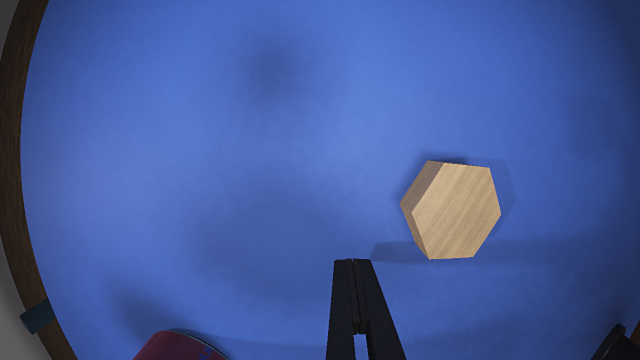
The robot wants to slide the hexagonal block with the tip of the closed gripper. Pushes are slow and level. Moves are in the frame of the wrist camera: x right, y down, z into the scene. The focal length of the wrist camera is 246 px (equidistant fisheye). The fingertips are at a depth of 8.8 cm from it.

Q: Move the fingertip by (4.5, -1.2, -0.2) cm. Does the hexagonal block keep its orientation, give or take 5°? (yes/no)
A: no

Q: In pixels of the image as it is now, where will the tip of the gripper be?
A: (461, 231)
